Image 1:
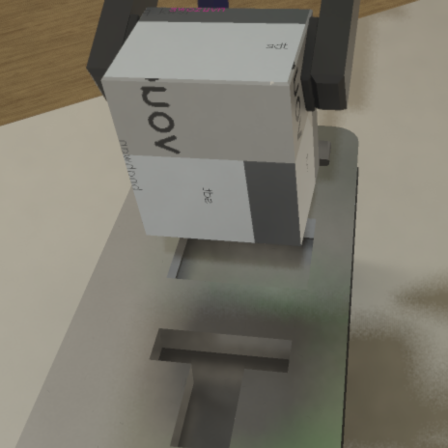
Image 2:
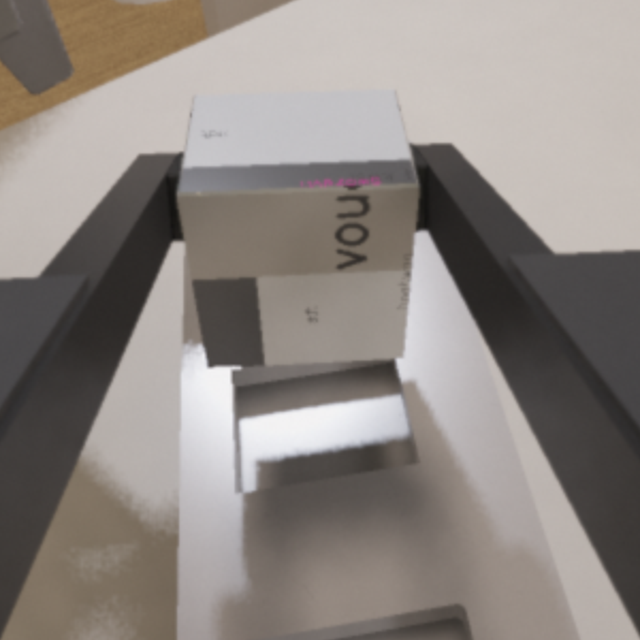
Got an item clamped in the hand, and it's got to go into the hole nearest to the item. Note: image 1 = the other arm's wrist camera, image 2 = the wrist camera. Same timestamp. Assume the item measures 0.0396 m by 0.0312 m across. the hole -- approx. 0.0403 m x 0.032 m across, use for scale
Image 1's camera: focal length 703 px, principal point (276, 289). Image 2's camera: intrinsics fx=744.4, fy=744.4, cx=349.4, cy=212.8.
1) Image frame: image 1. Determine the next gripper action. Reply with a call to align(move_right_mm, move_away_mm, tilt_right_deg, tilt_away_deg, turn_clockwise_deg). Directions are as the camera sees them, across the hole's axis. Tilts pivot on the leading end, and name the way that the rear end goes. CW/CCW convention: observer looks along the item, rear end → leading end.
align(1.9, 10.7, 5, 3, -4)

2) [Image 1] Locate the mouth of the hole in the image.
(244, 247)

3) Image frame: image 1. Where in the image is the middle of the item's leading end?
(236, 200)

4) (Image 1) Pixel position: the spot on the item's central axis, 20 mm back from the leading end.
(226, 137)

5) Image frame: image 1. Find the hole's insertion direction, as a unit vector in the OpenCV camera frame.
[-0.01, 0.71, 0.70]

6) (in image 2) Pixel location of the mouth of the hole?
(319, 413)

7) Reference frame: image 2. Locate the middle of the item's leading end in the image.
(304, 308)

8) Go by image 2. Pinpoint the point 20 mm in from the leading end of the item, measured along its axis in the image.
(301, 239)

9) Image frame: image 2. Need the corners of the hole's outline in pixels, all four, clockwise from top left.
(230, 369), (392, 343), (420, 463), (235, 493)

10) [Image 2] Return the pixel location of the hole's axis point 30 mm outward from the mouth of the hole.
(307, 335)

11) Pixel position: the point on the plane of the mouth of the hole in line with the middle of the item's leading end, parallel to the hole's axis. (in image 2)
(314, 373)

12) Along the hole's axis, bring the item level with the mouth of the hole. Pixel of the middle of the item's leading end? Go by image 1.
(239, 271)

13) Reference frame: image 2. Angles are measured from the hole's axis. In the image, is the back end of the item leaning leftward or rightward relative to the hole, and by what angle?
Rightward, 5°
